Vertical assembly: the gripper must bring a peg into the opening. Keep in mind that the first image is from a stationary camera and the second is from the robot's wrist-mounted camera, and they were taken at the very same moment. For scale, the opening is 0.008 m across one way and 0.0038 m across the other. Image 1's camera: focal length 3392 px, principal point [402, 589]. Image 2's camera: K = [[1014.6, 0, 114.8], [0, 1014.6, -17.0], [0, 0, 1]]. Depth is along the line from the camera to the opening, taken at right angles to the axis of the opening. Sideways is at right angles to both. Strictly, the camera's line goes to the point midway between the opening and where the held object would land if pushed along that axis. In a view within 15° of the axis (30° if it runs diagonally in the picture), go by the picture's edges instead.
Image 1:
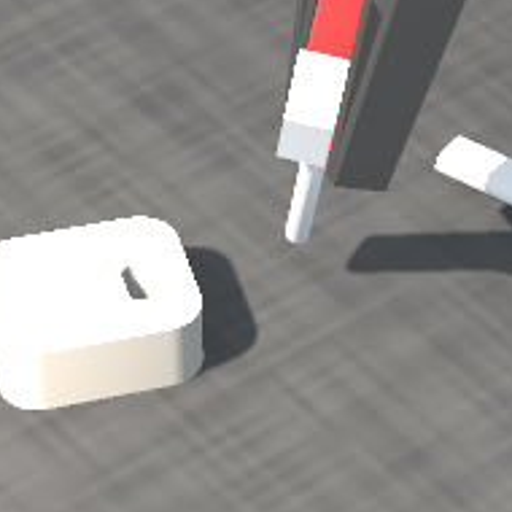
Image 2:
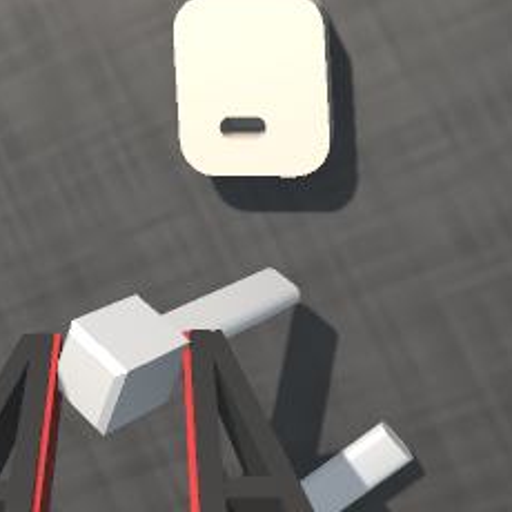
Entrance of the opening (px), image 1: [137, 282]
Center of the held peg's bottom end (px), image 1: [300, 220]
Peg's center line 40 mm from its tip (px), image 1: [325, 113]
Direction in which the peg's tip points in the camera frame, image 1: [-0.12, 0.27, 0.96]
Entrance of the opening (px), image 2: [242, 127]
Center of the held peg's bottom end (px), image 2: [281, 285]
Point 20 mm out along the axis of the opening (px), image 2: [223, 154]
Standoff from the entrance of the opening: 0.18 cm
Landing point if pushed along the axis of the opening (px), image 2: [282, 282]
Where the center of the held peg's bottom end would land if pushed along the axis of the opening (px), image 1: [299, 228]
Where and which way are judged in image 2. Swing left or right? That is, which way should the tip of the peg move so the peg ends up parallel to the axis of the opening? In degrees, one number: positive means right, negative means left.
-24.8
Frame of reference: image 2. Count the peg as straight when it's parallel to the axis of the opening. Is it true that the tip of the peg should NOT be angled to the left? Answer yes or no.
no
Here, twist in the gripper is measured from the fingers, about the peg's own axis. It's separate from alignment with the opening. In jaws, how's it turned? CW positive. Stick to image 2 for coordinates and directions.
+25.7°
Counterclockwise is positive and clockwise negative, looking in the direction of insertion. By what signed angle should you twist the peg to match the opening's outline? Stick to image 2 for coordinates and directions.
+26.3°
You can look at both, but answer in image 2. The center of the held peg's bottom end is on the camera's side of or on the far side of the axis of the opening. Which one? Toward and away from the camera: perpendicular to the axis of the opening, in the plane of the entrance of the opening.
Far side
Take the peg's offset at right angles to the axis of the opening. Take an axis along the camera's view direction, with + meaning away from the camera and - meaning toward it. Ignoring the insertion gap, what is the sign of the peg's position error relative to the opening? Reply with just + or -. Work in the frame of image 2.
+
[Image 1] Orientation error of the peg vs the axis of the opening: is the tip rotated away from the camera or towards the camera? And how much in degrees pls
Away, 26.5°
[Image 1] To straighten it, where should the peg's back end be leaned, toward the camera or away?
It should be leaned away from the camera.
